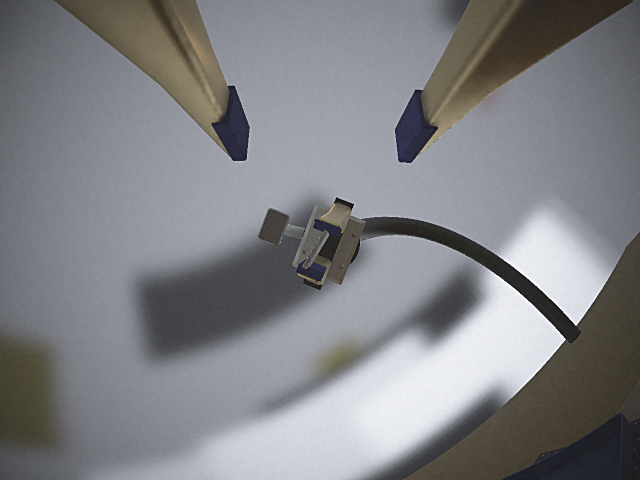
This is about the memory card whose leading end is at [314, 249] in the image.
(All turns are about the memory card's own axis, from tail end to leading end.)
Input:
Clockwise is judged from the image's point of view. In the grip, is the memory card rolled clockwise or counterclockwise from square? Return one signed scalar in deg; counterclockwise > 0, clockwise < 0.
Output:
-9.7
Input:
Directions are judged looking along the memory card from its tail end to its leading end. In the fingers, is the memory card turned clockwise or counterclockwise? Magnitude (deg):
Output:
Counterclockwise, 9.7°
